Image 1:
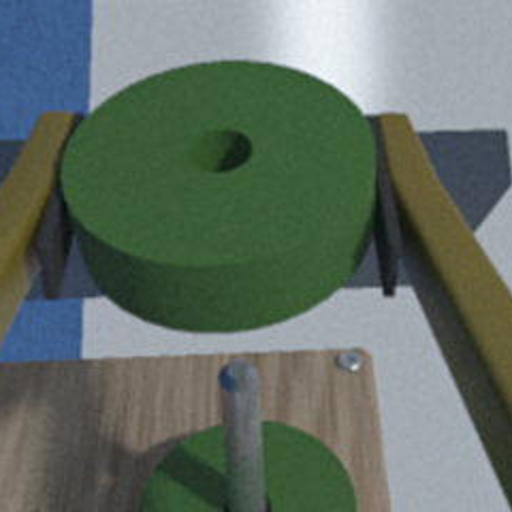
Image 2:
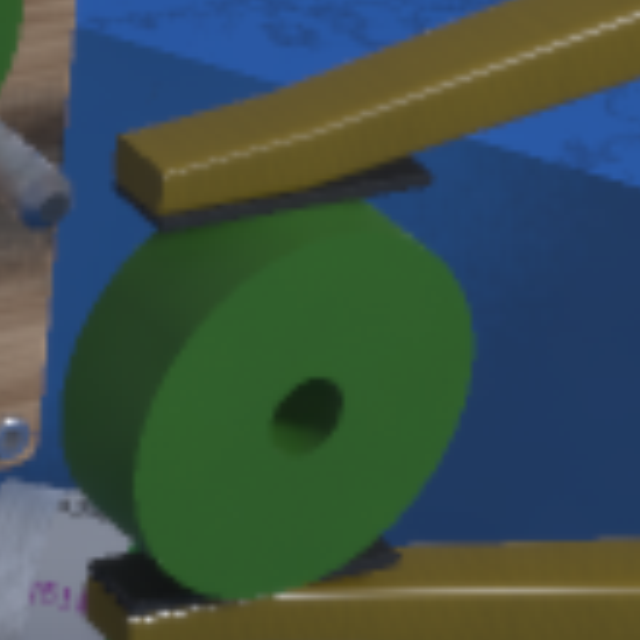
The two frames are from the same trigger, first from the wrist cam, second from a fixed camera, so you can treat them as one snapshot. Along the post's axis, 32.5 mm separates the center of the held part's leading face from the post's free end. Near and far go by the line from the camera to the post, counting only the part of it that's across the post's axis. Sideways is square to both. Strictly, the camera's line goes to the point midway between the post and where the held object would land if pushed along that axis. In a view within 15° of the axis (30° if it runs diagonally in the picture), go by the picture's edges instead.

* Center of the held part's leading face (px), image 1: (228, 220)
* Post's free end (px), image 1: (237, 369)
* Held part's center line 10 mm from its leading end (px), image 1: (221, 167)
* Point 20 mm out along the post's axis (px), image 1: (231, 281)
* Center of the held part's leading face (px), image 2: (227, 353)
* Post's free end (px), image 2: (54, 208)
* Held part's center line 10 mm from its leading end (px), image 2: (287, 402)
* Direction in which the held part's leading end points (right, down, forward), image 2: [-0.45, -0.36, 0.82]
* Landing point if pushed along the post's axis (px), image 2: (56, 206)
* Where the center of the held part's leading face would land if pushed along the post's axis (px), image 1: (238, 371)

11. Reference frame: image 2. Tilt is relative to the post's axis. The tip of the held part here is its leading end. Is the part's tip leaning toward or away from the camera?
It's leaning toward the camera.

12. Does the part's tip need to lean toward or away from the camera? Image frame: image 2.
It needs to lean away from the camera.

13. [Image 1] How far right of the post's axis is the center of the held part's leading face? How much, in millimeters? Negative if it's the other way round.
0.2
